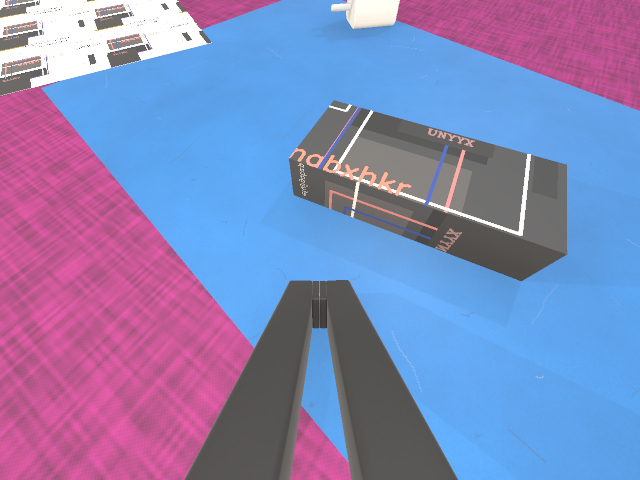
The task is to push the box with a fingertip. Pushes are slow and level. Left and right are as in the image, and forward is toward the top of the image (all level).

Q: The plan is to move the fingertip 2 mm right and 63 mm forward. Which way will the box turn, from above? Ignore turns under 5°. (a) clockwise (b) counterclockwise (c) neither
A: a

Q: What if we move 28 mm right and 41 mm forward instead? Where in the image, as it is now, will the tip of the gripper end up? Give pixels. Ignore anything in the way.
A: (379, 208)

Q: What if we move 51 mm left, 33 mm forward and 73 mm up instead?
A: (79, 29)
